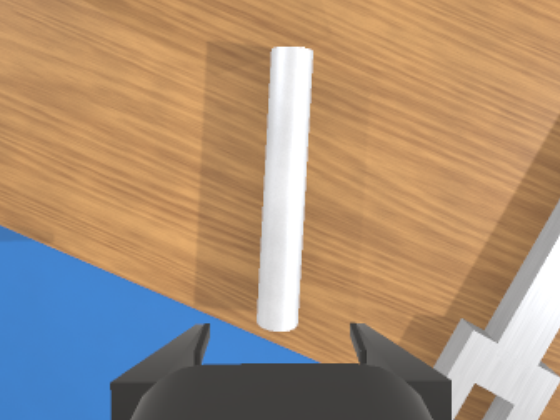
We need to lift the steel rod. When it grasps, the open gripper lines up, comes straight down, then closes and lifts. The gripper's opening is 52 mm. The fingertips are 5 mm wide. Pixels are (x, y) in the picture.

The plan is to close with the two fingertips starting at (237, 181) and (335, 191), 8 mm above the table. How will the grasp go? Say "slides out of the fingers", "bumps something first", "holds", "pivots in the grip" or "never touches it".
holds
